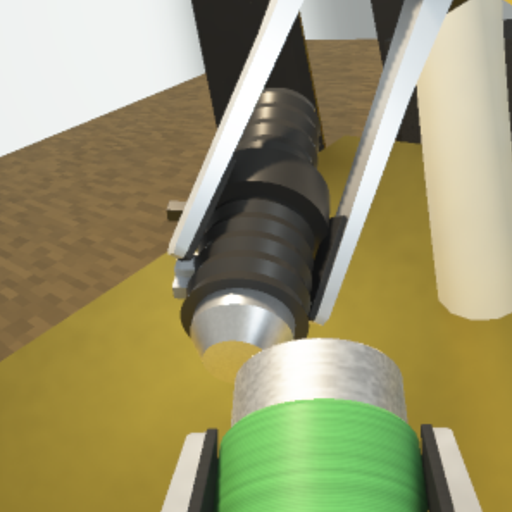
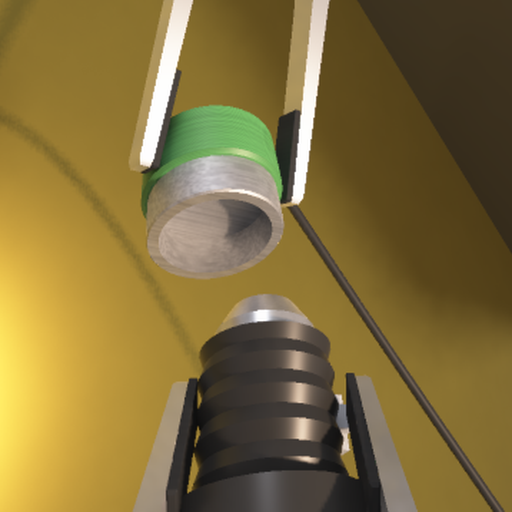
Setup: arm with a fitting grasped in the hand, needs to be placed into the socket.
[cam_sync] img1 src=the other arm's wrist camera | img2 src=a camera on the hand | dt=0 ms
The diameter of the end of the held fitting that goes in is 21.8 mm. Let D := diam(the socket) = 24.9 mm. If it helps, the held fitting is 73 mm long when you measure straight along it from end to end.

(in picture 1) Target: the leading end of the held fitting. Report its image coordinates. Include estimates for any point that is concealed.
x=237, y=363
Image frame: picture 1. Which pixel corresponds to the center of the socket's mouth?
x=318, y=382
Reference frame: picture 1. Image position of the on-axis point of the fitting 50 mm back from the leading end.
x=269, y=175
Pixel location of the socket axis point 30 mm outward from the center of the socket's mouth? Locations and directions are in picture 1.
x=316, y=233
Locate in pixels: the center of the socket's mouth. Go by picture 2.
x=216, y=237
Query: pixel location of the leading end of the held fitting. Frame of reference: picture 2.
x=263, y=311
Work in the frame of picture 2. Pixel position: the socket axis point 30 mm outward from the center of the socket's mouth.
x=229, y=399
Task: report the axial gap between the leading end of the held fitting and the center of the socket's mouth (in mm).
8 mm
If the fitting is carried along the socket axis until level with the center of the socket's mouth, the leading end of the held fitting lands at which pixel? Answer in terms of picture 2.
x=258, y=275
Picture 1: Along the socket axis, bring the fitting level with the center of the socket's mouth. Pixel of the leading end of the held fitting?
x=233, y=410
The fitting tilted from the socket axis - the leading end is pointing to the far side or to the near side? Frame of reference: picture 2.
Near side
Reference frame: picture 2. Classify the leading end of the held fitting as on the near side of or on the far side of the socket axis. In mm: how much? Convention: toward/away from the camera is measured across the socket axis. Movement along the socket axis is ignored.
Far side, 17 mm
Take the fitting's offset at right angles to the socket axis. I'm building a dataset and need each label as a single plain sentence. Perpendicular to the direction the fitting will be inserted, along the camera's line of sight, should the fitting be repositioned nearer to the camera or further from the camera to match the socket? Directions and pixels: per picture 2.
It should be repositioned nearer to the camera.
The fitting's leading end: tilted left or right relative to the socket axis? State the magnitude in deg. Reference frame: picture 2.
Right, 6°
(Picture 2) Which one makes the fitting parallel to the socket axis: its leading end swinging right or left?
Left
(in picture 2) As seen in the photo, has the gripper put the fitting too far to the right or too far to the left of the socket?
It has put it too far to the right.
